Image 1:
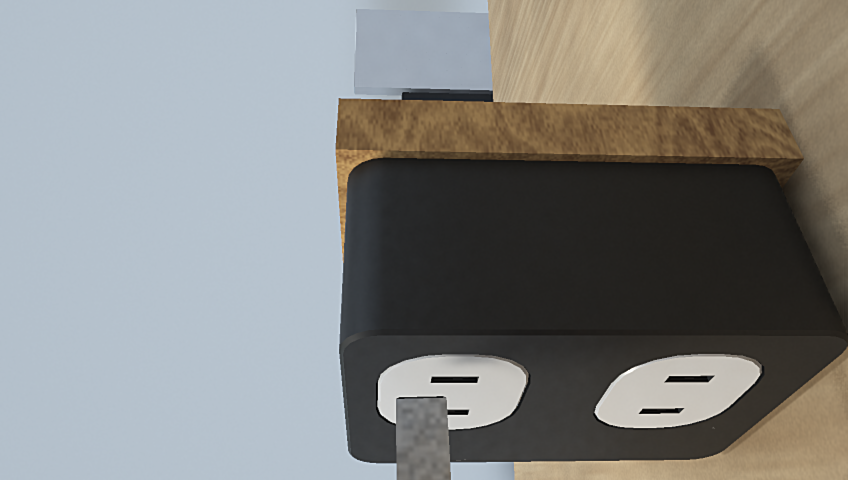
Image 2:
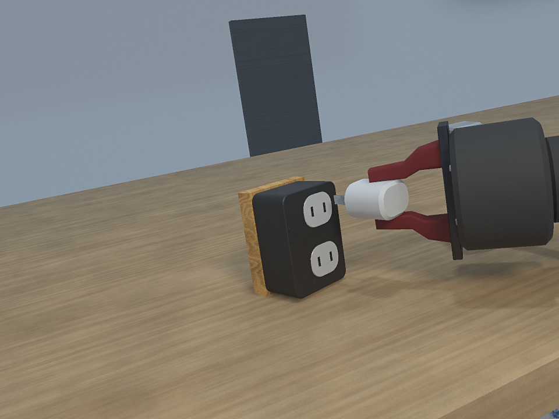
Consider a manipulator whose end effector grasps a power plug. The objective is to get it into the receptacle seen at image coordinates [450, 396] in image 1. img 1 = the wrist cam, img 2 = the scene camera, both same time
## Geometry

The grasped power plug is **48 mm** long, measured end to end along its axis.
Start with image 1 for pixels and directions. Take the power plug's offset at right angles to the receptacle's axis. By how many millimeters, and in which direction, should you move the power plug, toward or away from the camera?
14.9 mm away from the camera
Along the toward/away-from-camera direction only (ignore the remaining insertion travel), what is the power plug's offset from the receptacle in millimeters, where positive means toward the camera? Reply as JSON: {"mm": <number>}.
{"mm": 14.9}
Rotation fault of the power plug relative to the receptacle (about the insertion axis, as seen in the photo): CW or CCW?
CCW
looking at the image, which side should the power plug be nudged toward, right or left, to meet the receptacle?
right
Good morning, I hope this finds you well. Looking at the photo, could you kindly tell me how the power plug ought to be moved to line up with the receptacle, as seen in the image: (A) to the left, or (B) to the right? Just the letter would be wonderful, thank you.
B
